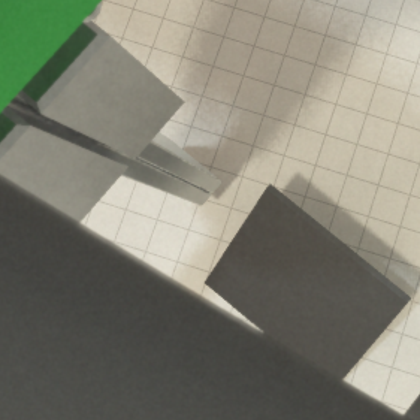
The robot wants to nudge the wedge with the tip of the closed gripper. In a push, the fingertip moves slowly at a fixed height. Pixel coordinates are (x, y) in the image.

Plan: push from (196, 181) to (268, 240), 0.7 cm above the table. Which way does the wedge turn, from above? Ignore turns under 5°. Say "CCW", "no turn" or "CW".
no turn

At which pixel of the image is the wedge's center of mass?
(314, 277)

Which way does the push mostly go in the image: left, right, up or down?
right
